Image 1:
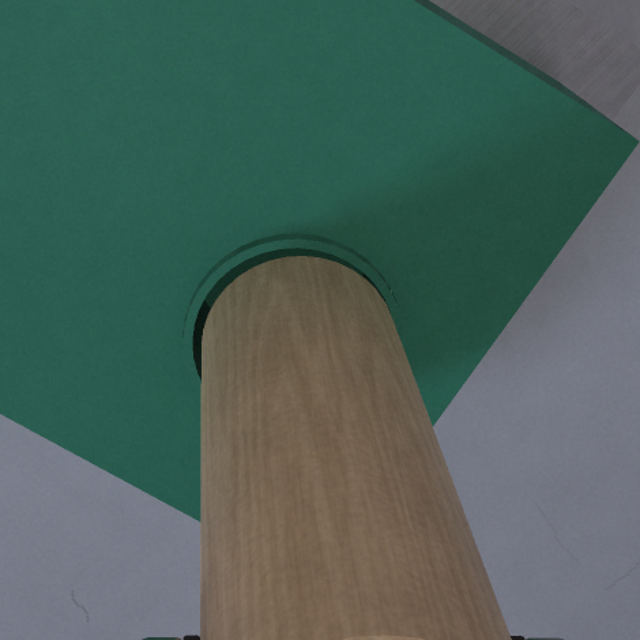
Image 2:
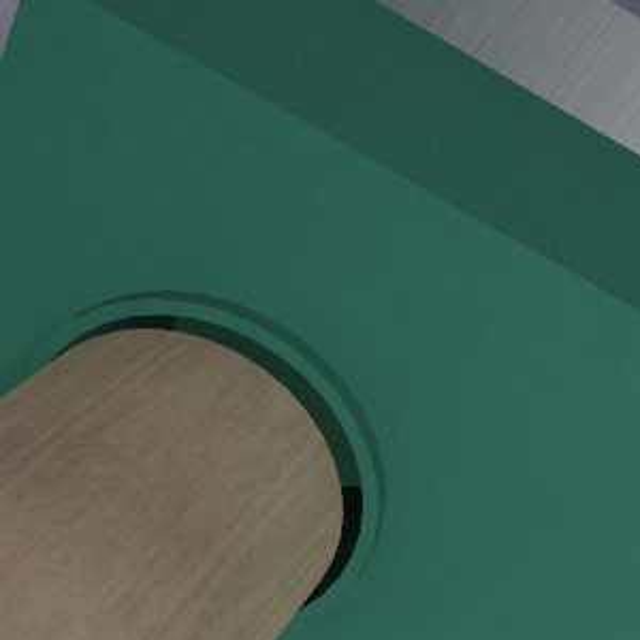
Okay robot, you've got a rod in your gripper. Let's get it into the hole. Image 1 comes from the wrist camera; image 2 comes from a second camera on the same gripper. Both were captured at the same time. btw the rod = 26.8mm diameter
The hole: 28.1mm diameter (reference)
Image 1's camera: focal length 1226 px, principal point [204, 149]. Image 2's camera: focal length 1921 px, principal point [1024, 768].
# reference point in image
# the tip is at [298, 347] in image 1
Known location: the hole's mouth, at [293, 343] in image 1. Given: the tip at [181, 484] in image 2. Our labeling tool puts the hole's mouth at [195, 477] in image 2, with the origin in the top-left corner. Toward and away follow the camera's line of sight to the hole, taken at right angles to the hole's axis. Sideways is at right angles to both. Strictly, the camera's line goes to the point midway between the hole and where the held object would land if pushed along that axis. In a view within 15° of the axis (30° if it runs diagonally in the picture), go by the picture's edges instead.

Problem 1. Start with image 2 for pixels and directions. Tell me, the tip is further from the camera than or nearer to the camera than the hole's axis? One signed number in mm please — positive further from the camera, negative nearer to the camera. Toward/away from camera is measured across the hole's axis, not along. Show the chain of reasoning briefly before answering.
Image 2: tip at [181, 484], hole at [195, 477]
Image 1: tip at [298, 347], hole at [293, 343]
Let g be the gap along the axis, d the offset away from image 2's camera, and s the offset downward in image 2
s ≈ -0.3 mm
In image 2 it looks 1.2 mm out along the axis: 0.52 g + 0.86 d = 1.2
In image 1 it looks 0.6 mm out along the axis: 0.41 g - 0.46 d - 0.78 s = 0.6
Solving: g = 1.5 mm, d = 0.5 mm
Answer: 0.5
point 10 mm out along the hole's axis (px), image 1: [298, 375]
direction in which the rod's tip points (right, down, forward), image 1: [0.00, -0.27, 0.96]
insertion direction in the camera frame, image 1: [0.00, -0.26, 0.97]
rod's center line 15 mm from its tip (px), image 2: [107, 556]
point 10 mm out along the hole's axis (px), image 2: [148, 523]
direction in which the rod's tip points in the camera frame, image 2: [0.00, -0.50, 0.87]
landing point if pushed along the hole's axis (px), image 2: [188, 478]
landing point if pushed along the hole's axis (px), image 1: [298, 343]
